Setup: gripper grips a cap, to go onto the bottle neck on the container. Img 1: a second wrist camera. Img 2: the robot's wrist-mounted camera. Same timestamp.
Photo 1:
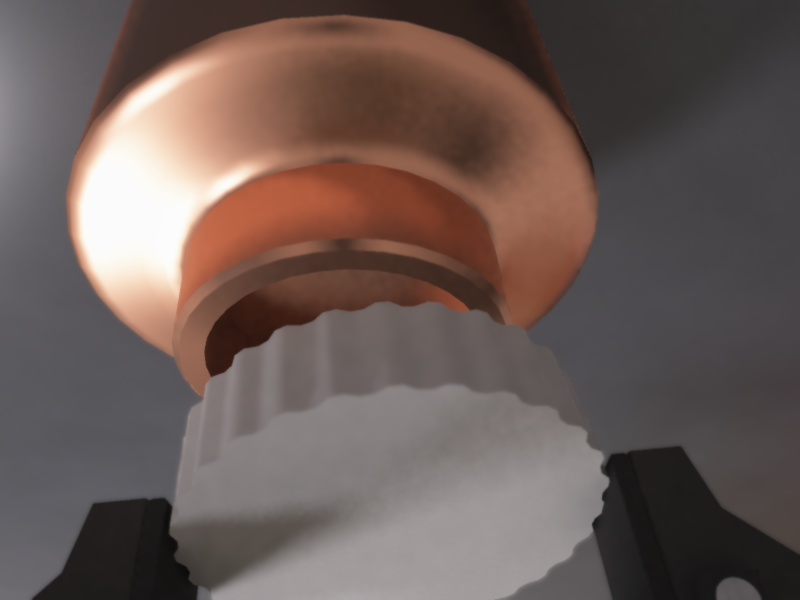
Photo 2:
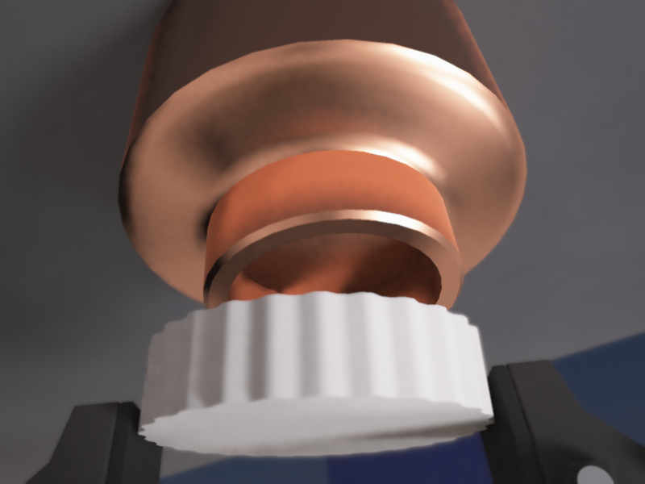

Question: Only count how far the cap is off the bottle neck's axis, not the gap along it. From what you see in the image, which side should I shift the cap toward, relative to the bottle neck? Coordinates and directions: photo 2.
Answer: The right
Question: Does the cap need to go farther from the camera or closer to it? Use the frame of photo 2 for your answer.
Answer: Farther from the camera, by 4.0 mm.
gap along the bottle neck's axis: 13.0 mm
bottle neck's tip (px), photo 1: x=347, y=361
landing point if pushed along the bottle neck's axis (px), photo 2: x=310, y=292
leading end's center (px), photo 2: x=315, y=355
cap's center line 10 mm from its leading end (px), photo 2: x=317, y=414
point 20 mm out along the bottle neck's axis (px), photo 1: x=352, y=487
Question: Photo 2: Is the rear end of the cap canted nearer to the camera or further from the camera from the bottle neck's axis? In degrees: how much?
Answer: further, 10°
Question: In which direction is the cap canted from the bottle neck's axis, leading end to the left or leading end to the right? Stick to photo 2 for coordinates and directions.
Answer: right
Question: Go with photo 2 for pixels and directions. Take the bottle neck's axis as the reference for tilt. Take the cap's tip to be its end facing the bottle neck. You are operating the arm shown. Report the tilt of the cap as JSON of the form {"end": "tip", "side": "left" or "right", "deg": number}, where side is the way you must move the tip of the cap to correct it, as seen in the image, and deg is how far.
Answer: {"end": "tip", "side": "left", "deg": 3}
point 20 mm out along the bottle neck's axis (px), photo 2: x=346, y=400
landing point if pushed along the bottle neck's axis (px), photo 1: x=379, y=372
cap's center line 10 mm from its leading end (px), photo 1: x=393, y=510
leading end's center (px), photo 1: x=385, y=449
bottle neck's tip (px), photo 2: x=335, y=301
